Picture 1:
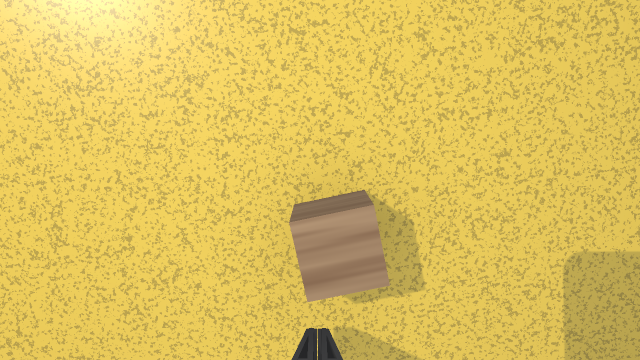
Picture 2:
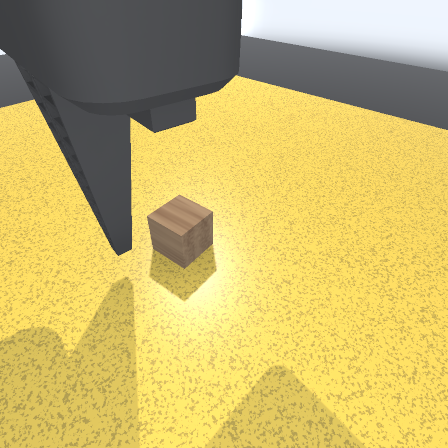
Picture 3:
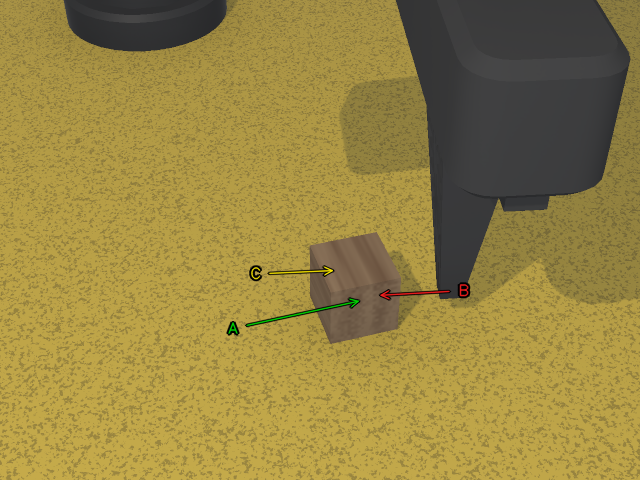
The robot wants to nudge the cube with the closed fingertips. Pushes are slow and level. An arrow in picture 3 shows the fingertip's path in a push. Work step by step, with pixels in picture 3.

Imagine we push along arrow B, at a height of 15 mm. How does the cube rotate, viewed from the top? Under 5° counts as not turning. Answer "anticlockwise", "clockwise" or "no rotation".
Center of mass: (353, 287)
Path: (449, 291) to (381, 295)
Looking along the push, its line passes 7 mm left of the center of mass.
Pushing on the left turns it clockwise.
Answer: clockwise
